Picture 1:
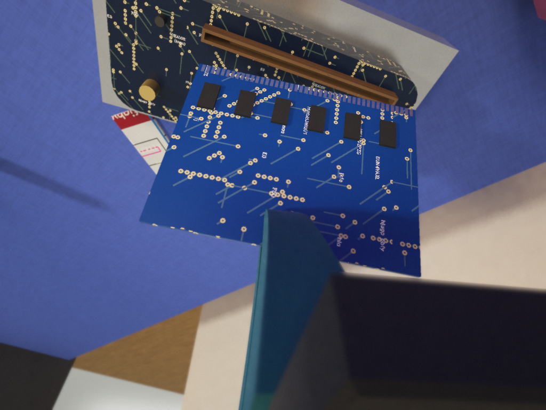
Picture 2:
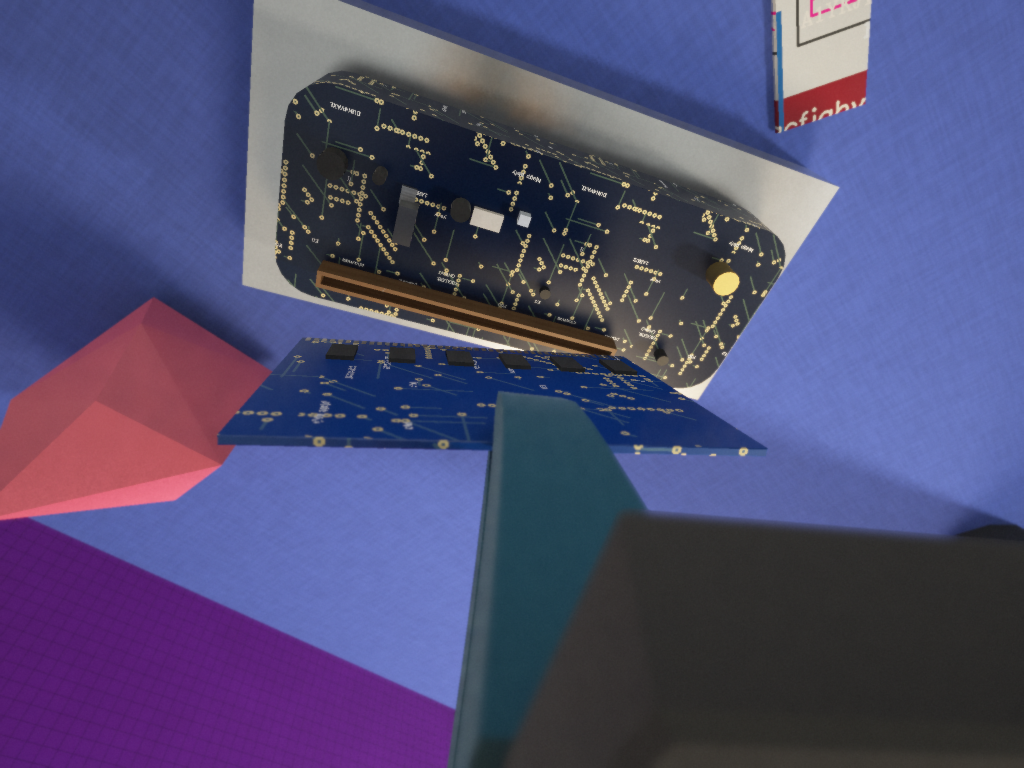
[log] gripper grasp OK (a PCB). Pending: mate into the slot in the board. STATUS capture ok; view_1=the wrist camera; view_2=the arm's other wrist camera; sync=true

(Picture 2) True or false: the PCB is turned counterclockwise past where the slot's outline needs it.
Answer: True
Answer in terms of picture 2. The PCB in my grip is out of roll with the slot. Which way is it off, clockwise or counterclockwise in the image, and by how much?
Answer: Counterclockwise, by 10°.
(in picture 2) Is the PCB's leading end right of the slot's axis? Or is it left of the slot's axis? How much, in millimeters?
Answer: 0.3 mm left
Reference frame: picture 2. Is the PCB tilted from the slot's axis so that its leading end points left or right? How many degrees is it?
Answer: 7 degrees left
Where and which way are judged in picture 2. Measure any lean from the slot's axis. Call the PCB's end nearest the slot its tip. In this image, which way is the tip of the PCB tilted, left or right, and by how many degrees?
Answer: Left, 7 degrees
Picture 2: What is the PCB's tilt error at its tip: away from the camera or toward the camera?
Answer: The tip is off by 20° away from the camera.
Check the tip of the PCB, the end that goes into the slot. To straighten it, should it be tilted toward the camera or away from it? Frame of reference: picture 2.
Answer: Toward the camera
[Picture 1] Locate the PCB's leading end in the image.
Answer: [308, 88]
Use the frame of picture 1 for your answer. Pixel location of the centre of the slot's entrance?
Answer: [305, 71]
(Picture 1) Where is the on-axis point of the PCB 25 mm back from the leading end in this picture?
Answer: [300, 137]
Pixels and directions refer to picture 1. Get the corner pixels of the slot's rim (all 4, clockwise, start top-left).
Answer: [207, 33], [392, 99], [389, 105], [206, 40]
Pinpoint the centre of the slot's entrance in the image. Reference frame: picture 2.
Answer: [474, 319]
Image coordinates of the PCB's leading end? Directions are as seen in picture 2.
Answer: [472, 350]
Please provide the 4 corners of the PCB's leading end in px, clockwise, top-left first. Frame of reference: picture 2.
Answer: [311, 337], [616, 355], [615, 361], [311, 343]
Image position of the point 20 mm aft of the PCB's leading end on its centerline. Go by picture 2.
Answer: [481, 368]
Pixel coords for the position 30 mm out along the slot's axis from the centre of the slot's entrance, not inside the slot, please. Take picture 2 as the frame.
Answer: [472, 378]
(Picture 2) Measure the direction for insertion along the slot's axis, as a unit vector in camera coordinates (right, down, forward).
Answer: [-0.04, -0.60, 0.80]
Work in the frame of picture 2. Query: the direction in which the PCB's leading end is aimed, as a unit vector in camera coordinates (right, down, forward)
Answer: [-0.18, -0.29, 0.94]
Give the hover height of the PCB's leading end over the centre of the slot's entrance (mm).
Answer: 16.7
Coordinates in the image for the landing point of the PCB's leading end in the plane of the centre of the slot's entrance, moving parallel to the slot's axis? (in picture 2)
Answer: [473, 319]
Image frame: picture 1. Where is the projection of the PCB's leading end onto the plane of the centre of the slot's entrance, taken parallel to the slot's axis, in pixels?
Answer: [306, 71]
